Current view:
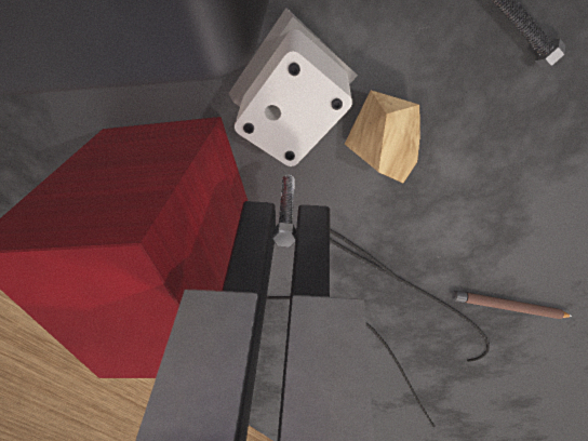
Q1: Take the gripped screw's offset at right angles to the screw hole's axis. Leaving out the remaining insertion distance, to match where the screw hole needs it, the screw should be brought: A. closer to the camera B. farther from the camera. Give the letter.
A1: A
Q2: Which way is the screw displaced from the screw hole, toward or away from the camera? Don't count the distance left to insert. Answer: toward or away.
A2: away
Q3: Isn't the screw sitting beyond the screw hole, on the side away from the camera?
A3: Yes
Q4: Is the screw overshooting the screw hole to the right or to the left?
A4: right
